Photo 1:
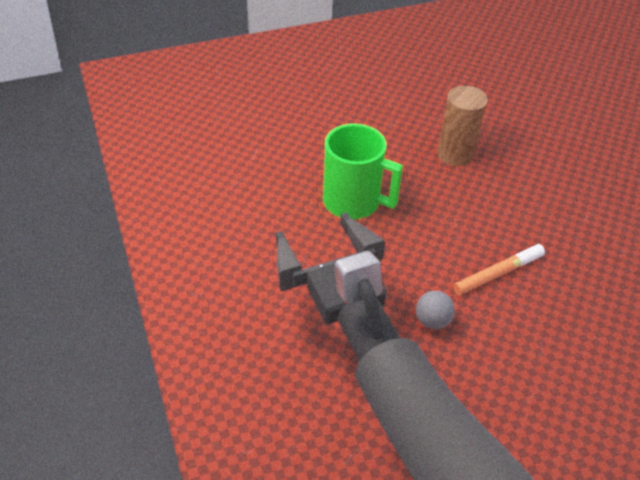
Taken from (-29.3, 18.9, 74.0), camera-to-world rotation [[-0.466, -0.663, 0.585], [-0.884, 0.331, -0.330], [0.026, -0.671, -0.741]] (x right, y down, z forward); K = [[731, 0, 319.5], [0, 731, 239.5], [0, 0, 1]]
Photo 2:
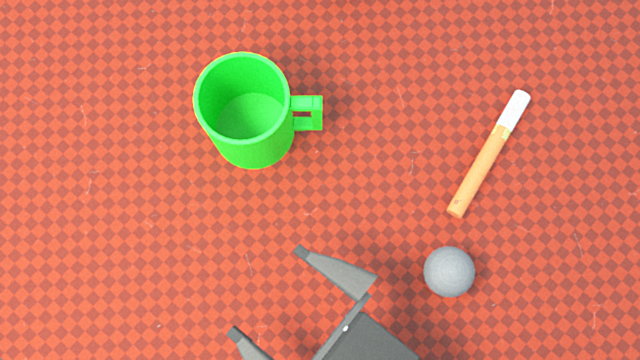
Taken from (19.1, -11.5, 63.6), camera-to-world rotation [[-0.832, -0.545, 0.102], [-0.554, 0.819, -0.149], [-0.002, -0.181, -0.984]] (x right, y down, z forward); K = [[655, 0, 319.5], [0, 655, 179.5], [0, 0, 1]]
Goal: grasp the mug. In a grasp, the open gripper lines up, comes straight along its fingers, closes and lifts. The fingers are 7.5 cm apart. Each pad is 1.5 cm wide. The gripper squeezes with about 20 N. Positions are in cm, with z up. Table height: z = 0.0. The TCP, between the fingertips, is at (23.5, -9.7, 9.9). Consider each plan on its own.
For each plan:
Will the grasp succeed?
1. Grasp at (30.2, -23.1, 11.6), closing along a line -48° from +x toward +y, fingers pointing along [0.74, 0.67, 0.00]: No.
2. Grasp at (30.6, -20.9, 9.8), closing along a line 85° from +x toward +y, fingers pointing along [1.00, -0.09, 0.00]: No.
